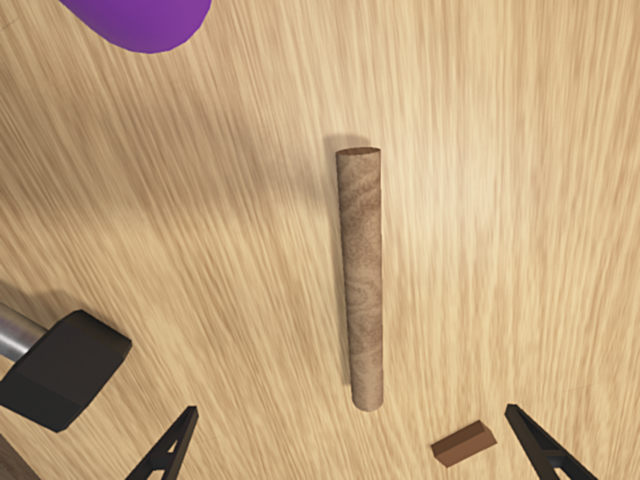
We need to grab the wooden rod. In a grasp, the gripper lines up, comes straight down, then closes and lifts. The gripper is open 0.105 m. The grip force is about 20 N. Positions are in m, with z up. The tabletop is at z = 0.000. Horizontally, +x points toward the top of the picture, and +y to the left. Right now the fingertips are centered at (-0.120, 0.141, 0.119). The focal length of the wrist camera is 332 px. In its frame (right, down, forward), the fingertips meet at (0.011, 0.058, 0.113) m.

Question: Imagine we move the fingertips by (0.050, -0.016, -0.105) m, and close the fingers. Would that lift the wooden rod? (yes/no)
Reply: yes
